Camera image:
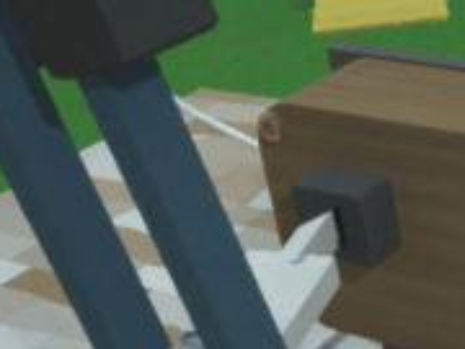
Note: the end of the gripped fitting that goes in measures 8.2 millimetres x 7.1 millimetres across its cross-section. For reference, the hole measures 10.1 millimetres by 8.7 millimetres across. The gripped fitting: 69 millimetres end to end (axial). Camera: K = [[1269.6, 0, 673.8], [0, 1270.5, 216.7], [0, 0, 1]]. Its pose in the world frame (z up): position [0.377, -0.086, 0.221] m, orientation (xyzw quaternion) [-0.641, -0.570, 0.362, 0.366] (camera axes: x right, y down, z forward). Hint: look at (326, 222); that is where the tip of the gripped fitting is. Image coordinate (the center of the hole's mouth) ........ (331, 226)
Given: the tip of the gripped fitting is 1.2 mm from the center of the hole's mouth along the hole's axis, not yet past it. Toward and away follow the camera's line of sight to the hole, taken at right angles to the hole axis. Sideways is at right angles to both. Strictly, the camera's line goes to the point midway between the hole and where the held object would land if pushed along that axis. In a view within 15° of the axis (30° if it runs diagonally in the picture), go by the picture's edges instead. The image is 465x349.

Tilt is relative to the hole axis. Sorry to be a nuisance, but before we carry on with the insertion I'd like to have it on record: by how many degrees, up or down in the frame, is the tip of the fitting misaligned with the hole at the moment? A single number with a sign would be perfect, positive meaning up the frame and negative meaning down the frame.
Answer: +13.3°

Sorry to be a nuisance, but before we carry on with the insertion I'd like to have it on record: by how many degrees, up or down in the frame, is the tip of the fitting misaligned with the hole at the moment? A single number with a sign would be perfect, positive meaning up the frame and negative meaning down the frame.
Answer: +13.3°

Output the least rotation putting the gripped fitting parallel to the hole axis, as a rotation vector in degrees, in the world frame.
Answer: [-3, -5, -15]

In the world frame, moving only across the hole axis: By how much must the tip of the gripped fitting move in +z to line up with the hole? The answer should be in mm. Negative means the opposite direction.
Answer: -2

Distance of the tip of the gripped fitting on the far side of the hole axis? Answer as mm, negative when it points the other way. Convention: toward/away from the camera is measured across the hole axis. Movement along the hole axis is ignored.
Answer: -1

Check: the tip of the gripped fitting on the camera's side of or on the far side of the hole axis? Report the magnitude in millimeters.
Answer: Camera's side, 1 mm

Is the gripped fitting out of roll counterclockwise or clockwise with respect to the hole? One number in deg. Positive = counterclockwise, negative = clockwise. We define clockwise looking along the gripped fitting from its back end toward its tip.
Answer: -2.9

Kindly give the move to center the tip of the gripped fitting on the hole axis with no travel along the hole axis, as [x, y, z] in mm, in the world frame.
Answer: [0.0, 0.0, -1.5]

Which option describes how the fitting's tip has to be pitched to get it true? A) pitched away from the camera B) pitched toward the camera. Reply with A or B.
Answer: B

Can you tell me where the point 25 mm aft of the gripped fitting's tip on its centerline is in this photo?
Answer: (270, 300)

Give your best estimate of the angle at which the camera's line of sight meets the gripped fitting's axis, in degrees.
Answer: 42.3°

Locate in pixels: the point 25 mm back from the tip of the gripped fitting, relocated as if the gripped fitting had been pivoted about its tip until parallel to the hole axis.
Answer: (235, 285)

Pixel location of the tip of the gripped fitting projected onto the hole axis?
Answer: (328, 229)

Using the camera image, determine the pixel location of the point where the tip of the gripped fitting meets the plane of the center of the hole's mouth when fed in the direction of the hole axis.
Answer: (330, 219)

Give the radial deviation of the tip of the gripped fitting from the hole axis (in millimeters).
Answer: 2 mm
